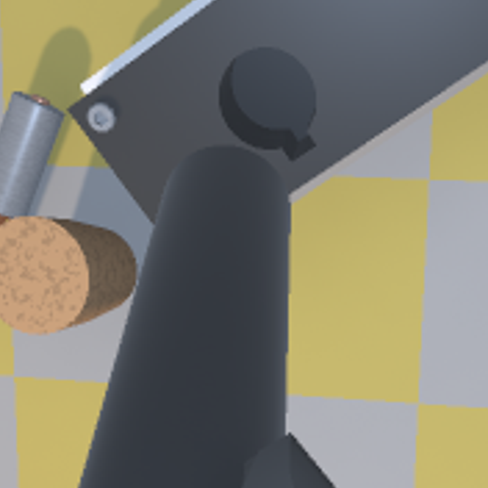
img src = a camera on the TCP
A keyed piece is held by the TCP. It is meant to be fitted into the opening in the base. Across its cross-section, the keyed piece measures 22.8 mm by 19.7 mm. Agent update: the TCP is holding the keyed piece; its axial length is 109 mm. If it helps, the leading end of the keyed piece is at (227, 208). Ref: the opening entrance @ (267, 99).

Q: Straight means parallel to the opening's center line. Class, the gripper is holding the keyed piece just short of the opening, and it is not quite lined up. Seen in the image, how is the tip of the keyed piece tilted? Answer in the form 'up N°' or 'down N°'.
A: up 6°
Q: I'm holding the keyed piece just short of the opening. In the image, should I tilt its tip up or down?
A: Down
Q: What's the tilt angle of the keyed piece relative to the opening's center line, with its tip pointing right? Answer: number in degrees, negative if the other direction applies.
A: -4
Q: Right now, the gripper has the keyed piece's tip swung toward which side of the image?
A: Left
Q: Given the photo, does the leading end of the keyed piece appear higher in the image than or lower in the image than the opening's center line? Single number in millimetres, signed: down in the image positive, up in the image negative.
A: +2.6
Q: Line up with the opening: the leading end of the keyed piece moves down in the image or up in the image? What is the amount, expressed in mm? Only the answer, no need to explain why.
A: up, 2.6 mm
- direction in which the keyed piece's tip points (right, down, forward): [-0.05, -0.57, 0.82]
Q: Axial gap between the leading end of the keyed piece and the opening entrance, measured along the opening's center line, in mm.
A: Can't tell exactly when looking along the axis: roughly 60 to 88 mm. A side view would help.
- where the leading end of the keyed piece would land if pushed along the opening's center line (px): (274, 112)
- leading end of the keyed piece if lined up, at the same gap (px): (217, 191)
